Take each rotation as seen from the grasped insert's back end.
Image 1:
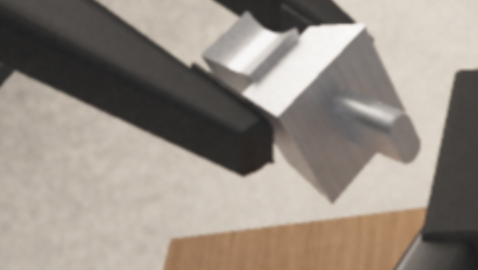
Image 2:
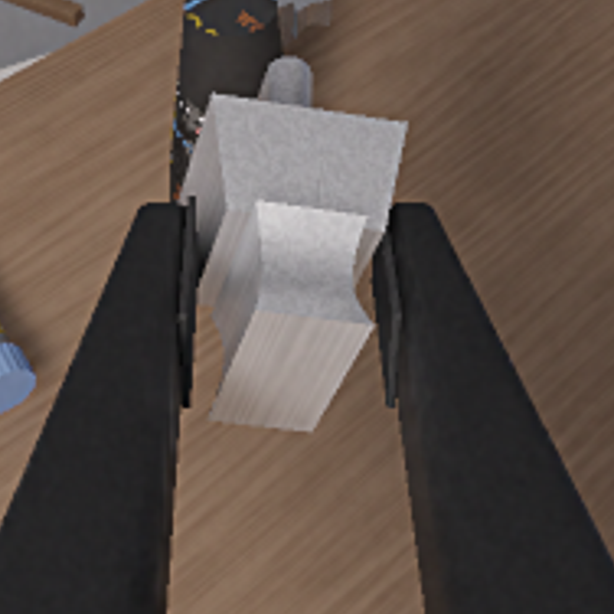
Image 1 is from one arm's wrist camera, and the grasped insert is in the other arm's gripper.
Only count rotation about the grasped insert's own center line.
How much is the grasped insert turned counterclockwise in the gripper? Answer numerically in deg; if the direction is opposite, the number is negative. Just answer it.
-13
